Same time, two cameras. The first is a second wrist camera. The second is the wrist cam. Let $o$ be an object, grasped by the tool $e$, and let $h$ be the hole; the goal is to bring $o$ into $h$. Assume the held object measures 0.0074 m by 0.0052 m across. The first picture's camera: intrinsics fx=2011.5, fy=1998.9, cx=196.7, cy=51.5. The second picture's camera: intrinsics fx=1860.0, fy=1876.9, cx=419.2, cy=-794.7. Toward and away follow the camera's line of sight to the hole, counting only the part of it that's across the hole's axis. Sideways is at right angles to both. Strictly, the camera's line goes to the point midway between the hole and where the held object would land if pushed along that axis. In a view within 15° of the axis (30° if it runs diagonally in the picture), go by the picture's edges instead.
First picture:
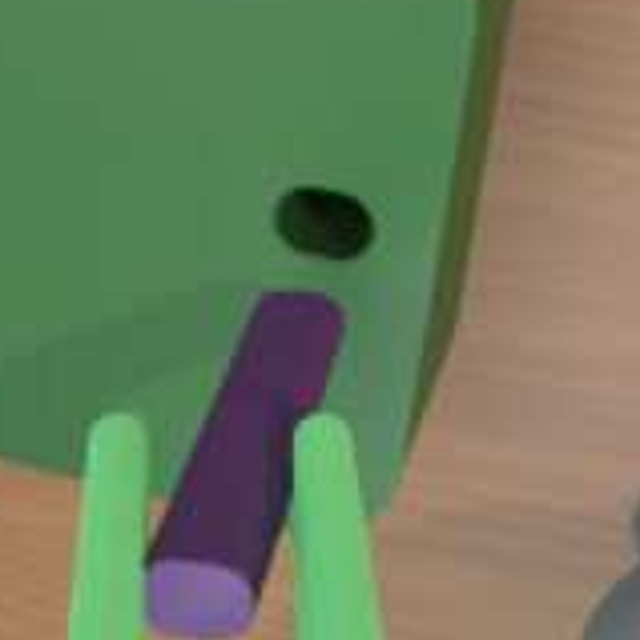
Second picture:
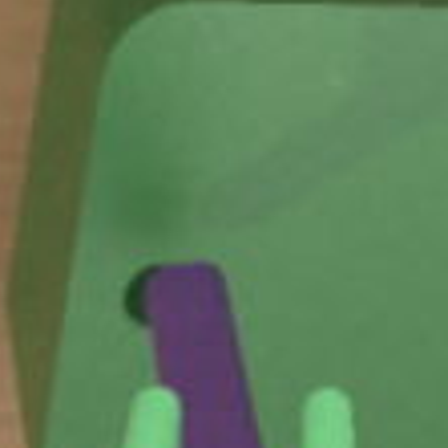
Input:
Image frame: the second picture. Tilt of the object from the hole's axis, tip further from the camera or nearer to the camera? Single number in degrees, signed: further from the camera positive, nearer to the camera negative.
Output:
2
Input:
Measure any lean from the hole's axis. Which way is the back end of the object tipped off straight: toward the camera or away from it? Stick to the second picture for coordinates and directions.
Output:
The back end is tipped toward the camera.
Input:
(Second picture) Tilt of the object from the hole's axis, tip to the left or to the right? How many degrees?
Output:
right, 4°
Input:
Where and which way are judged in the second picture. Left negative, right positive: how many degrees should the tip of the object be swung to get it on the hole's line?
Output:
-4°
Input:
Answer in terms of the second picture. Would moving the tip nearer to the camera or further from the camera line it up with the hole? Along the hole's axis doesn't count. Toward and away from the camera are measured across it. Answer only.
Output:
further
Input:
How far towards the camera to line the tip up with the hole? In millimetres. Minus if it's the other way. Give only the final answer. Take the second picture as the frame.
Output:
-5
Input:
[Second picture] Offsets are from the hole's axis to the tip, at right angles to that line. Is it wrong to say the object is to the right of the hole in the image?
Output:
No
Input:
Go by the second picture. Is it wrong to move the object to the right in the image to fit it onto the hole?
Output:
Yes
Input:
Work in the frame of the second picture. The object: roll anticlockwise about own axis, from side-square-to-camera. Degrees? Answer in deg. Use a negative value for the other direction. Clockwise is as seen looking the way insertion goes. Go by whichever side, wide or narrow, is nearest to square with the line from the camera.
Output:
-12
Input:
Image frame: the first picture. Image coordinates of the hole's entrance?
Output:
(322, 225)
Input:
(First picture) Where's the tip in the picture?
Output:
(298, 320)
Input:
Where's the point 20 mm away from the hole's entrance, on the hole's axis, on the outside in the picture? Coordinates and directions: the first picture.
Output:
(266, 315)
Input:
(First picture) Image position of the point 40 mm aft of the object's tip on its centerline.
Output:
(200, 581)
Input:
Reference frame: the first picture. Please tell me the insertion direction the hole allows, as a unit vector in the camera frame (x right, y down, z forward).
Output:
[0.26, -0.25, 0.93]
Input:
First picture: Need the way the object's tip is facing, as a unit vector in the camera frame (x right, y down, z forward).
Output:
[0.19, -0.26, 0.94]
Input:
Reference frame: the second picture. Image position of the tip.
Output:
(186, 289)
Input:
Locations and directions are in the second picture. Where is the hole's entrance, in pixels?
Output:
(167, 296)
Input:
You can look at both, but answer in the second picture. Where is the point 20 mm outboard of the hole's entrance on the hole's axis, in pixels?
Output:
(206, 436)
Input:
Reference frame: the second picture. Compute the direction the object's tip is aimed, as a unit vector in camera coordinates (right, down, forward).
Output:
[-0.23, -0.02, 0.97]
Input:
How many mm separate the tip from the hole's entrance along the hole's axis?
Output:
8 mm
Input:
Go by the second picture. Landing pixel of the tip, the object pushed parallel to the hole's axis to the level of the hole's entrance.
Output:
(171, 241)
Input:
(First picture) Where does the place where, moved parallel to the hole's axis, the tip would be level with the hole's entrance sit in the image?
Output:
(319, 285)
